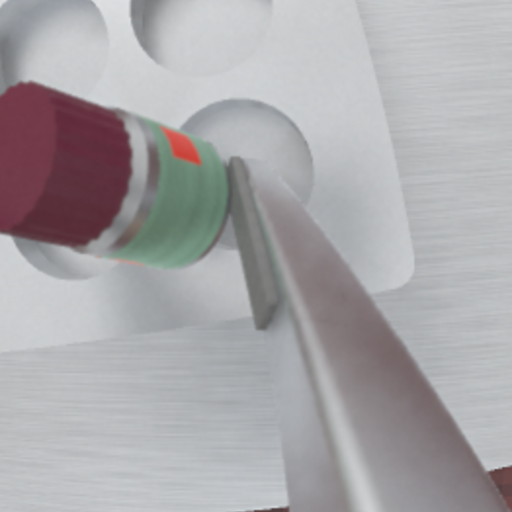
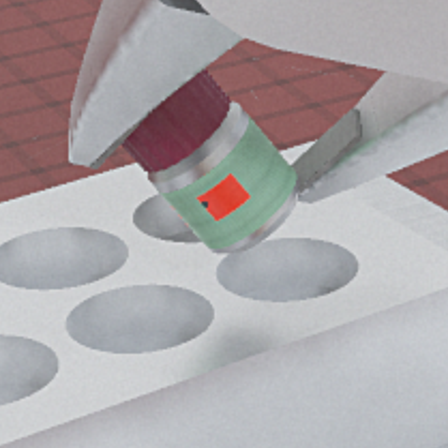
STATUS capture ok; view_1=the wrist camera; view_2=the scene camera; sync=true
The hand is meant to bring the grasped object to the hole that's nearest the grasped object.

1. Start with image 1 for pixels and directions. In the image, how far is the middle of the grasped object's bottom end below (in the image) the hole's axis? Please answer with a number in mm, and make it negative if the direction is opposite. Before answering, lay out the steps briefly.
Leading end at (188, 205), hole at (238, 174)
Gap along the axis ≈ 13.4 mm
Pushed straight in, it lands at (201, 206)
Its miss has a component of 31.4 px toward the bottom of the picture
Scale that way ≈ 5.89 px/mm
Offset = 31.4 / 5.89 = 5.3 mm
=> 5.3
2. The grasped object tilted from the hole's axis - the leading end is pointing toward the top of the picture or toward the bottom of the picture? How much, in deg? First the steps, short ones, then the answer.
Leading end at (188, 205)
30 mm back along its center line: (28, 161)
If it were straight, that would be at (141, 201)
The difference has a component of 45.1 px toward the top of the picture
At about 8.45 px/mm, that's 45.1 / 8.45 = 5.3 mm
Its back end leans asin(5.3 / 30) = 10° that way, so its leading end points toward the bottom of the picture
=> down, 10°
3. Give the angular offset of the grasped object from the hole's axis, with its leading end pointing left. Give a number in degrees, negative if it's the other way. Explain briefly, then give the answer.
Leading end at (188, 205)
30 mm back along its center line: (28, 161)
If it were straight, that would be at (141, 201)
The difference has a component of 126.7 px left
At about 8.02 px/mm, that's 126.7 / 8.02 = 15.8 mm
Its back end leans asin(15.8 / 30) = 32° that way, so its leading end points right
=> -32
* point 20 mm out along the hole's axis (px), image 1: (223, 166)
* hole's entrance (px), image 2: (287, 268)
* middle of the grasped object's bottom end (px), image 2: (260, 220)
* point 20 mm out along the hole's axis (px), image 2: (281, 168)
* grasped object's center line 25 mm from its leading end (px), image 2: (172, 117)
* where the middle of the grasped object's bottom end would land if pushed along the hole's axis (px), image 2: (265, 288)
